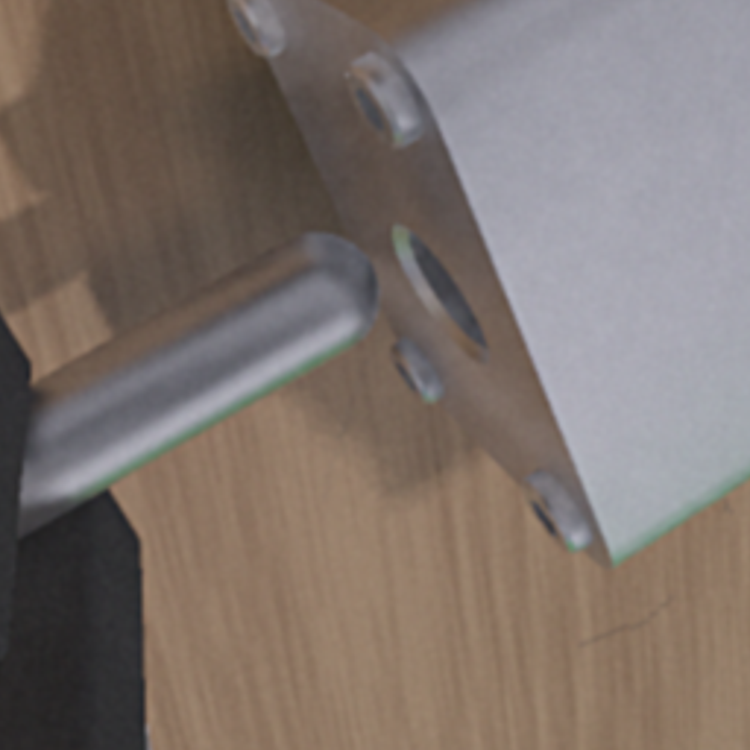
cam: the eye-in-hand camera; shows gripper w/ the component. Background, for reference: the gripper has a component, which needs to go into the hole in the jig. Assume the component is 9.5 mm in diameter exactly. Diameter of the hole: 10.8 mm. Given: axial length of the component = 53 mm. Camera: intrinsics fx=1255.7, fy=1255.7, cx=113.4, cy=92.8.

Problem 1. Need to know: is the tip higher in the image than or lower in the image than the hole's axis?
Higher
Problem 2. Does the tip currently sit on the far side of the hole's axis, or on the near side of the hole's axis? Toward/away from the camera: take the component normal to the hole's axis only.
Near side
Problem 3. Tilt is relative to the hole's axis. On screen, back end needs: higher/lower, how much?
Lower, 2°
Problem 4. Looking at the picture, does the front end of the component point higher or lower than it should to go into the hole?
lower
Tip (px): [369, 264]
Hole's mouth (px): [439, 293]
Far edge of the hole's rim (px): [425, 300]
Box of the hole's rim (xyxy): [398, 234, 481, 353]
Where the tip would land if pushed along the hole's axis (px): [414, 237]
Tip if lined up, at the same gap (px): [395, 320]
